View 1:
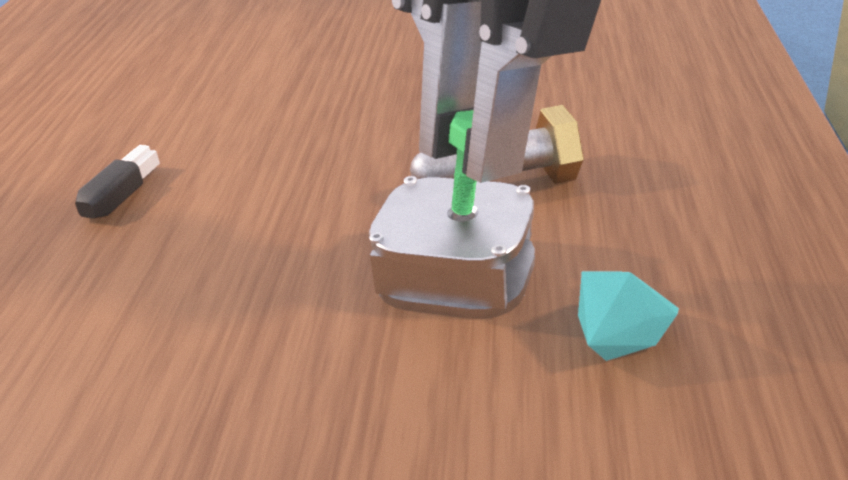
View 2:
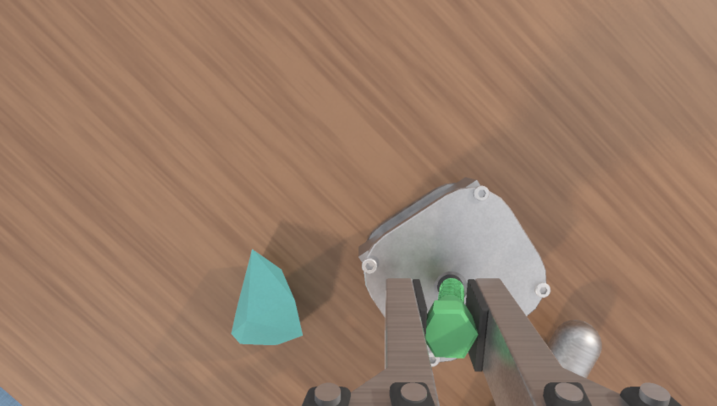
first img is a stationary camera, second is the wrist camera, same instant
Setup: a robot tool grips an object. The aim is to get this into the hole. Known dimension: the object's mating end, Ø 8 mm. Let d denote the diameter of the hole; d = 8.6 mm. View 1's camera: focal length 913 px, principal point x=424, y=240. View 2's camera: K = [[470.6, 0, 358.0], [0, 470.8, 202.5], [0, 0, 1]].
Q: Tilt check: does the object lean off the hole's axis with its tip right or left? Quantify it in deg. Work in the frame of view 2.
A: right, 12°
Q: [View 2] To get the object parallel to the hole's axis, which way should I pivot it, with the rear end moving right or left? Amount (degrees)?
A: right, 12°
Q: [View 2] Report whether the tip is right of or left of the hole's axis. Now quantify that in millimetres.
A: 0.0 mm
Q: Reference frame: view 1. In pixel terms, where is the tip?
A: x=462, y=208
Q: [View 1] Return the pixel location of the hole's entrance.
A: x=462, y=212
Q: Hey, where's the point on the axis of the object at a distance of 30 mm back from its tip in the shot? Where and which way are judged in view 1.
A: x=470, y=140
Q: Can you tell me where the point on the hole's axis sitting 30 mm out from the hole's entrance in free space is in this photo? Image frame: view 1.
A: x=456, y=137
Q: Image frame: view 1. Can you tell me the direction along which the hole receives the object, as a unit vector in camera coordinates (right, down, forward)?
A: [0.09, 0.82, 0.56]
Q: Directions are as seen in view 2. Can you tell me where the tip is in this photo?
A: x=451, y=289
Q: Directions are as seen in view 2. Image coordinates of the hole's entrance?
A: x=450, y=288
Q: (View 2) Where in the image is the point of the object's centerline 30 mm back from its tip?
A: x=449, y=323
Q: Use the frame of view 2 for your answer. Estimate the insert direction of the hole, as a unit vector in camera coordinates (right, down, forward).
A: [0.00, -0.11, 0.99]
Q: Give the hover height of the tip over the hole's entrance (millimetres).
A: 1.9 mm
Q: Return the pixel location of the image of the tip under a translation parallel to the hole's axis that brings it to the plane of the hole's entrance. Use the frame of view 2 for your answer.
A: x=450, y=287
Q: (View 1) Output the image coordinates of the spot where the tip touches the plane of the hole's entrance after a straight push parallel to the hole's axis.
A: x=462, y=212
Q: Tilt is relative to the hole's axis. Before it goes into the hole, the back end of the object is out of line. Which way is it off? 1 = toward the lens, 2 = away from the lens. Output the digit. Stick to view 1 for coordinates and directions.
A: 1
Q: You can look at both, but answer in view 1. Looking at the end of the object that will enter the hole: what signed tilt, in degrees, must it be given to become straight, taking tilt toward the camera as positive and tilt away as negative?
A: 9°
